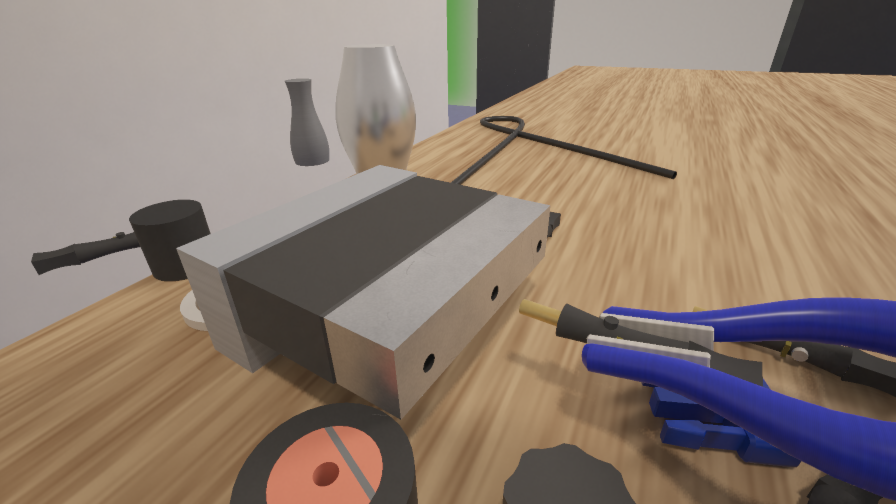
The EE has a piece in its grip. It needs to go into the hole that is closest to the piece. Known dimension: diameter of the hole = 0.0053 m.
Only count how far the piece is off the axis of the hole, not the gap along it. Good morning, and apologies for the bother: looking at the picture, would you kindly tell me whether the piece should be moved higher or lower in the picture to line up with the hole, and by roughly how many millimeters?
Higher, by 1.2 mm

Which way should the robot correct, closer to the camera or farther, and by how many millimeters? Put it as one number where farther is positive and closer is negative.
+1.5 mm

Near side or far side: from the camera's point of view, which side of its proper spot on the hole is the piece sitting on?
Near side
